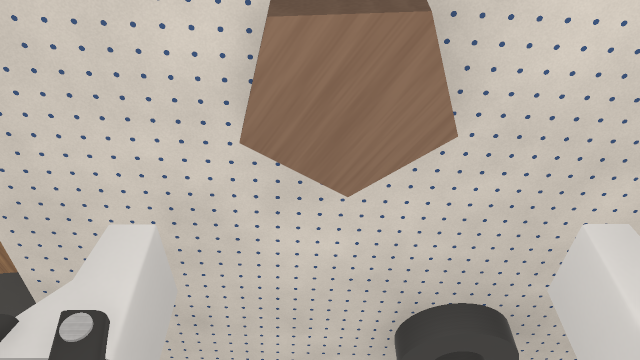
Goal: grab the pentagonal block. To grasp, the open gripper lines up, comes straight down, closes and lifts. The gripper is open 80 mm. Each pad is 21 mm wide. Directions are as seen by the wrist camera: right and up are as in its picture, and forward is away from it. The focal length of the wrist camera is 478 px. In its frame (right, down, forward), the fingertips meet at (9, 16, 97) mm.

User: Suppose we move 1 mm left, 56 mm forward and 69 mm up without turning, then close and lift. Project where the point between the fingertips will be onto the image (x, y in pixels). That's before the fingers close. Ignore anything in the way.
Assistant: (346, 16)

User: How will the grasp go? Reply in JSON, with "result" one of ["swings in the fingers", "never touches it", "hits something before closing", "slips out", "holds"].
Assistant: {"result": "holds"}
